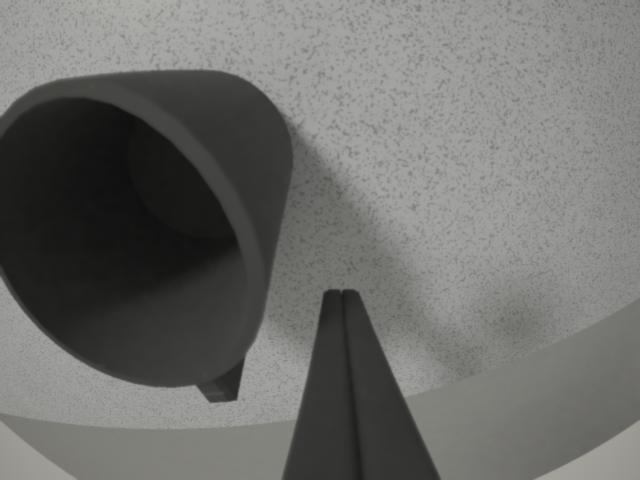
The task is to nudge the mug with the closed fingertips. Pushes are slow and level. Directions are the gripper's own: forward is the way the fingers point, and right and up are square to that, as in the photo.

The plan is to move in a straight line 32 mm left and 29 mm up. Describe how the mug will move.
It slides, and turns counterclockwise by about 15° (seen from above).

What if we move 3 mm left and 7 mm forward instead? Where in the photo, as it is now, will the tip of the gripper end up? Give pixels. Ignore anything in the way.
(330, 281)

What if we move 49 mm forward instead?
(333, 228)

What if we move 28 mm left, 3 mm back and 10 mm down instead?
(259, 319)

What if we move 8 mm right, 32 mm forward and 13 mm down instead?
(351, 271)

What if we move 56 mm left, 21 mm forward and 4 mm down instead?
(201, 265)

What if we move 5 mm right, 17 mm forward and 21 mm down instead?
(346, 306)
